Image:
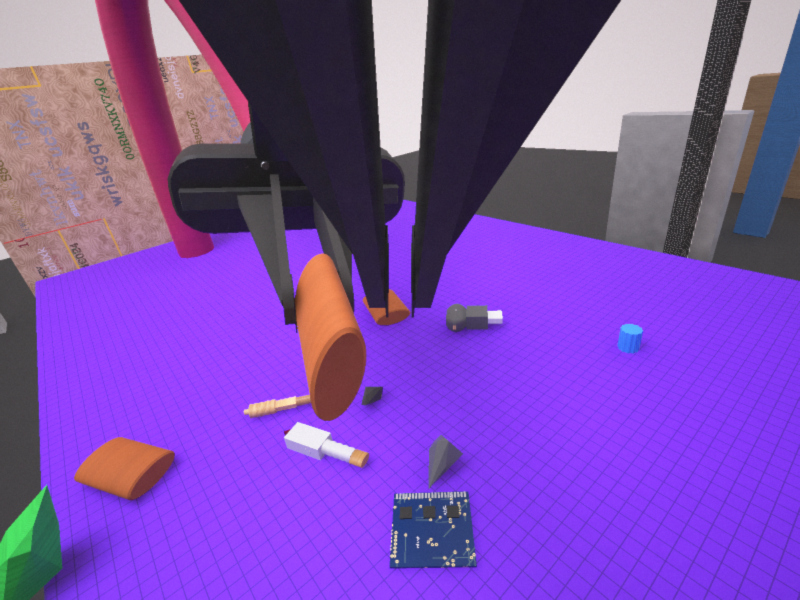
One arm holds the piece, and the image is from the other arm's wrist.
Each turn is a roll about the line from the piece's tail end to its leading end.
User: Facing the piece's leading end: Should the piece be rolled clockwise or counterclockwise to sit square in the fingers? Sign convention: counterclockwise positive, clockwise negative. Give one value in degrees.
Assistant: 12
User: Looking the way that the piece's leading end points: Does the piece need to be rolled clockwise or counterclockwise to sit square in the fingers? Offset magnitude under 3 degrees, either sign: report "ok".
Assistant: clockwise
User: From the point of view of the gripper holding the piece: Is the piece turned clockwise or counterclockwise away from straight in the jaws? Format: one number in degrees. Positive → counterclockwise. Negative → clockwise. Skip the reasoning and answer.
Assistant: 12
